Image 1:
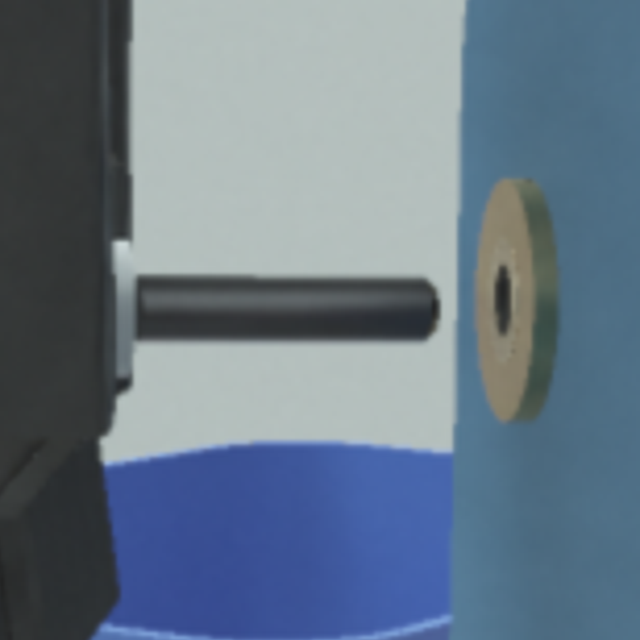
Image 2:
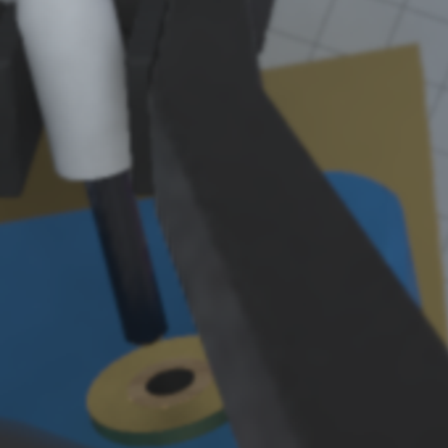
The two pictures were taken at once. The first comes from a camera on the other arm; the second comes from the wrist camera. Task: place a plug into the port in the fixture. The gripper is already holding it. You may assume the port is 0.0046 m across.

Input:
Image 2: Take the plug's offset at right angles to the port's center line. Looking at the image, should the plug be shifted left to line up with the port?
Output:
No
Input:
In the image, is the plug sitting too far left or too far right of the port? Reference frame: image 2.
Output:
Left
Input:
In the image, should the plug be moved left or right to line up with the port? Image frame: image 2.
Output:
Right
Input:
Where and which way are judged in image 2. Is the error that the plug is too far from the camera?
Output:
Yes
